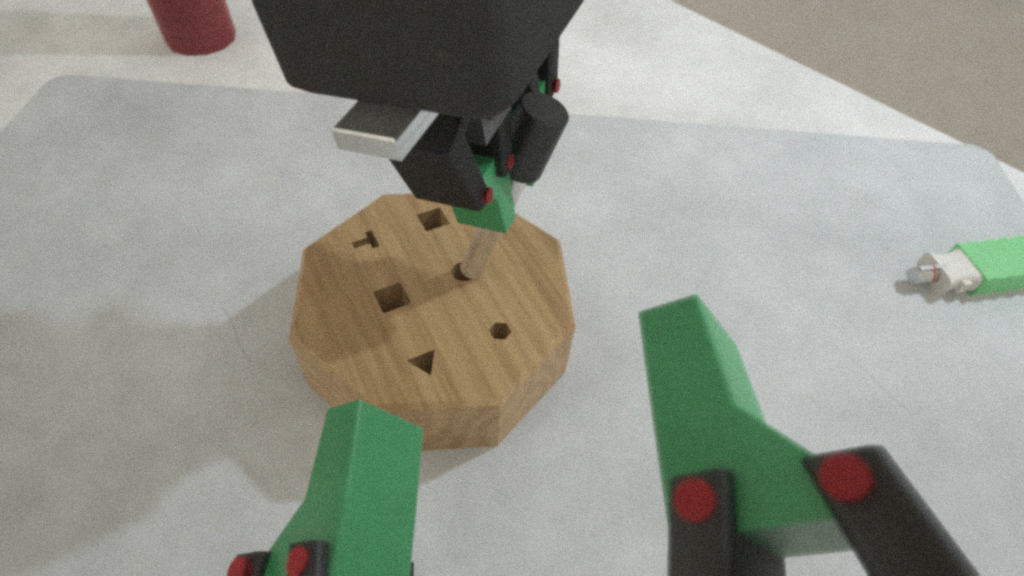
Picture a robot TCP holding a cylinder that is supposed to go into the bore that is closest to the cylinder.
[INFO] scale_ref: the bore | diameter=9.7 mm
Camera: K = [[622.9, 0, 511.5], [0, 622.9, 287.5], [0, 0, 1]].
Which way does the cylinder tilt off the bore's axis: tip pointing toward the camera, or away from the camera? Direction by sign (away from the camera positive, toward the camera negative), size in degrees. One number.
0

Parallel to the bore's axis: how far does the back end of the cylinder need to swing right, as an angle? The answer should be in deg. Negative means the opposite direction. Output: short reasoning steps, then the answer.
Tip at (470, 271)
50 mm back along its center line: (514, 175)
If it were straight, that would be at (469, 170)
The difference has a component of 44.8 px right
At about 3.13 px/mm, that's 44.8 / 3.13 = 14.3 mm
Its back end leans asin(14.3 / 50) = 17° that way, so its tip points left
Final answer: -17

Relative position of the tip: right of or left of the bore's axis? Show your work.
Tip at (470, 271), bore at (464, 271)
Gap along the axis ≈ 1.1 mm
Pushed straight in, it lands at (470, 272)
Its miss has a component of 6.4 px right
Scale that way ≈ 2.62 px/mm
Offset = 6.4 / 2.62 = 2.4 mm
Final answer: Right

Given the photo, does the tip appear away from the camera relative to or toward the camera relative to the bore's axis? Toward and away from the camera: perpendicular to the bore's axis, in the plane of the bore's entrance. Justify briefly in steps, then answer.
Tip at (470, 271), bore at (464, 271)
Gap along the axis ≈ 1.1 mm
Pushed straight in, it lands at (470, 272)
Its miss has a component of 1.7 px toward the camera
Scale that way ≈ 2.02 px/mm
Offset = 1.7 / 2.02 = 0.8 mm
Final answer: Toward
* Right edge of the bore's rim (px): (477, 271)
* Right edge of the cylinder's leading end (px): (479, 272)
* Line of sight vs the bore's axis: 39 degrees
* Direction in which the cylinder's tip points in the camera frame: [-0.33, 0.60, 0.73]
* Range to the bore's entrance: 23.9 cm
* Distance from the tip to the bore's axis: 2.6 mm
